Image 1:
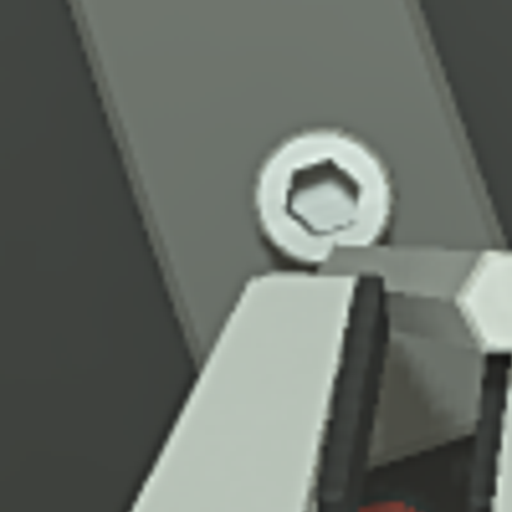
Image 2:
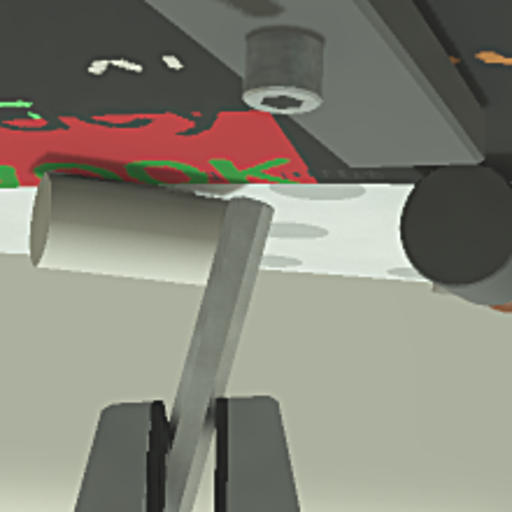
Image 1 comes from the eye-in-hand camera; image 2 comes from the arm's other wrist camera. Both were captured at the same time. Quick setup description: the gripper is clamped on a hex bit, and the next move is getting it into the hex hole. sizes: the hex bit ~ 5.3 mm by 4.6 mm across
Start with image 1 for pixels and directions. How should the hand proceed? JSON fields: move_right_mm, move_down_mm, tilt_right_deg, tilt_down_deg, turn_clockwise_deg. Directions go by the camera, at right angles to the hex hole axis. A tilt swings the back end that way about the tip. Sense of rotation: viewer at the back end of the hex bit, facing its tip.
{"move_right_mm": -2.6, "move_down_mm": -4.7, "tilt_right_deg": -12, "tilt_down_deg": 3, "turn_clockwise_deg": -22}
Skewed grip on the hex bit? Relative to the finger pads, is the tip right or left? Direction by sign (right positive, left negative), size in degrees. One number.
-18
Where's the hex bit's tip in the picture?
[352, 281]
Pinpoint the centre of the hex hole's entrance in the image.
[322, 198]
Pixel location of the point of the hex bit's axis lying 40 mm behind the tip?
[501, 300]
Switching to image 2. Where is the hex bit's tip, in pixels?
[253, 201]
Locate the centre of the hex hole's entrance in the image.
[282, 102]
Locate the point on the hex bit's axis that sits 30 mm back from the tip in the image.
[183, 455]
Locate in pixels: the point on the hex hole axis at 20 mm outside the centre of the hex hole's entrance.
[274, 264]
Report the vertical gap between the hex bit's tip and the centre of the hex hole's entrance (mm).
13.6 mm
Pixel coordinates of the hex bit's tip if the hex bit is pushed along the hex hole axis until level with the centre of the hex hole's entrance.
[258, 89]
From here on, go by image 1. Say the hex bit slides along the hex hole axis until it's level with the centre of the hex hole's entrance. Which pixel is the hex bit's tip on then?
[361, 266]
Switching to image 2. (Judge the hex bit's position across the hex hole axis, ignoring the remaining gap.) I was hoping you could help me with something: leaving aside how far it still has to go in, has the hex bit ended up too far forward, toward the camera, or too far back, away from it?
forward
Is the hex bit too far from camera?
No
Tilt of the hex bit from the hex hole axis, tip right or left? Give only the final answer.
right
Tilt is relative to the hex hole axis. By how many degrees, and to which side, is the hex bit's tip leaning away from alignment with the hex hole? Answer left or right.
12 degrees, right
